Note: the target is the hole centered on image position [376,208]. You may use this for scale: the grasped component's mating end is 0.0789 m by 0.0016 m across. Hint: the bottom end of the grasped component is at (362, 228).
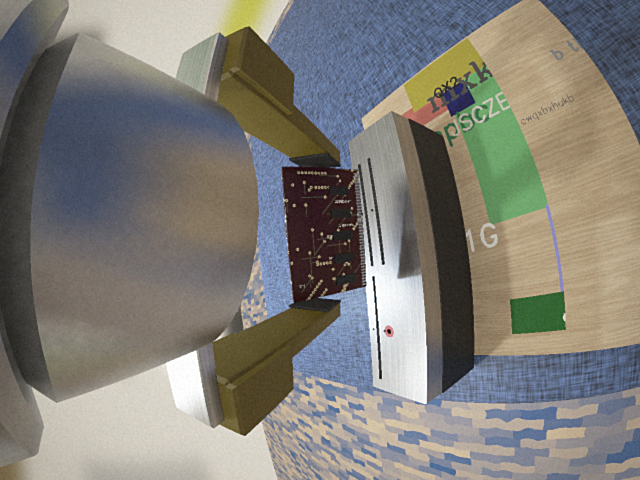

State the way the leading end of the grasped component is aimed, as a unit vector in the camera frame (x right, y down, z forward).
[0.88, -0.09, 0.47]
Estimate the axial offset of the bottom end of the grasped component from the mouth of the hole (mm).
16 mm
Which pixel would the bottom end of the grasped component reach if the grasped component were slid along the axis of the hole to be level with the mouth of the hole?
(379, 228)
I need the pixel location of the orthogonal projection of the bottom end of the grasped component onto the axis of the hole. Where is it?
(359, 206)
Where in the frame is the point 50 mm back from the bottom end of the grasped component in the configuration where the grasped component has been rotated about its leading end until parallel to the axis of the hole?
(294, 225)
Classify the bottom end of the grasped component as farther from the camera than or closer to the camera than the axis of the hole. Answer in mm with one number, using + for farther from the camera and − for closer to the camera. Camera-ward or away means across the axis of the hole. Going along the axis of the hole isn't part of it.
-5
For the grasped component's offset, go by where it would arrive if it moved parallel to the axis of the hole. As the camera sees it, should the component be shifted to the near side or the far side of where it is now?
the far side
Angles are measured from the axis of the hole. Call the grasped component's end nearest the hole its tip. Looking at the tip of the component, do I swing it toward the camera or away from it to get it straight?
Away
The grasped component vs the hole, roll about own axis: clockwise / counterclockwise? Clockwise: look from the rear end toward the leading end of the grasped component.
clockwise
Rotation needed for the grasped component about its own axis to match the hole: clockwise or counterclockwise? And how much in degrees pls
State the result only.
counterclockwise, 10°
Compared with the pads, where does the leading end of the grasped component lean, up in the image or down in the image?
up
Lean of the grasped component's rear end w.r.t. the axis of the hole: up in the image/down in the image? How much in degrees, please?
down, 6°
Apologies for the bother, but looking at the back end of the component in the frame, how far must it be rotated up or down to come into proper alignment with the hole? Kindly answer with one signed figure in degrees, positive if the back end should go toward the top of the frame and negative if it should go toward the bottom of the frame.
+6°
